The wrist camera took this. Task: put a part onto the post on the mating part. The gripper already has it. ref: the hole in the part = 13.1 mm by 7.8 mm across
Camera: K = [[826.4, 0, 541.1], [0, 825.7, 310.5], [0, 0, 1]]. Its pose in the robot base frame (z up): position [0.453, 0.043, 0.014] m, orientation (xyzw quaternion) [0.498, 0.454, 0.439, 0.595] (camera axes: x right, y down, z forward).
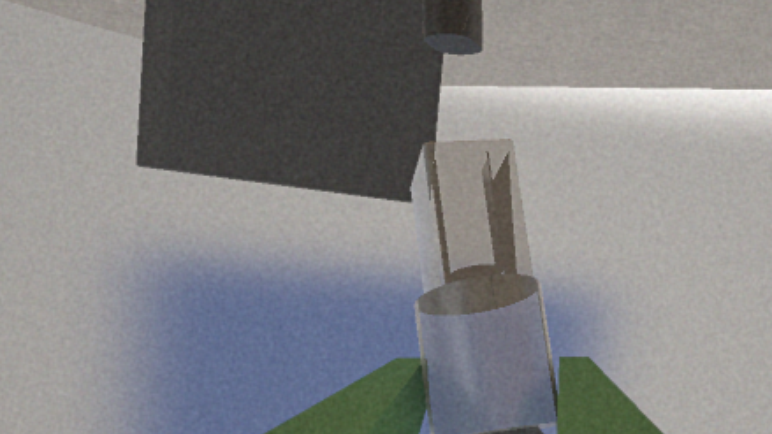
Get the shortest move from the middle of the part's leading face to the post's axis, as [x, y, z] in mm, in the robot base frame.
[-2.2, 0.1, 0.0]
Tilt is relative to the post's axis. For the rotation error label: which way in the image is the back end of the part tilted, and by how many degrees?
Right, 7°
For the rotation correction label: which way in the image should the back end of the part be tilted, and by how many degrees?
Left, 7°
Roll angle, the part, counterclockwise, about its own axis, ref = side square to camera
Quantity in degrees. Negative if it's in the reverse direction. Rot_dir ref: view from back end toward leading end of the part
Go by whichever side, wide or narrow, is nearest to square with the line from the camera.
-12
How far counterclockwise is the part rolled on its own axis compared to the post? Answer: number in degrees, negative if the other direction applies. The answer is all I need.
-27
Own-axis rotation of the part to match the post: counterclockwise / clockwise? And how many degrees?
27° counterclockwise
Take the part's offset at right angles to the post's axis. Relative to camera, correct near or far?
Near
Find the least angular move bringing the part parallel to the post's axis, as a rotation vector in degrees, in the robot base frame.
[11, 12, -1]
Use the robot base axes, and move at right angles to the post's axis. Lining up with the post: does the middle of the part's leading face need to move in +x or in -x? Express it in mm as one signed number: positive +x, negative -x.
-2.2
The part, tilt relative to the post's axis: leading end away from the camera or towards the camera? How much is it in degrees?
15° away
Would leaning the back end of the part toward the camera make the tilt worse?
Yes
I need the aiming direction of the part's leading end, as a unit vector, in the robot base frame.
[0.21, -0.29, -0.93]
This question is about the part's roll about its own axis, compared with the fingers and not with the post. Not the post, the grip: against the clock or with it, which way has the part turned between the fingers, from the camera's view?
with
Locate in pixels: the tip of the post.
[453, 45]
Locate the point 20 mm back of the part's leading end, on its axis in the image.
[477, 295]
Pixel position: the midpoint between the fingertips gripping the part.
[493, 377]
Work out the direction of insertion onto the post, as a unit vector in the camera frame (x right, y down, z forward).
[0.00, -1.00, -0.07]
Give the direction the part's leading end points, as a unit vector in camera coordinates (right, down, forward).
[-0.15, -0.97, 0.18]
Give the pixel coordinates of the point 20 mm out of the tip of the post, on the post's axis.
[455, 185]
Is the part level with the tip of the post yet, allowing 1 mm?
No
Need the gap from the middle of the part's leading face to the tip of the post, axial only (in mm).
16.8
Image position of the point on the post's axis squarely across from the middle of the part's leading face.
[455, 162]
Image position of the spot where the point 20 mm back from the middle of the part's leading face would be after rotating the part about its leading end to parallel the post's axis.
[460, 299]
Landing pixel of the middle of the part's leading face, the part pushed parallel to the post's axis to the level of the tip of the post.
[457, 48]
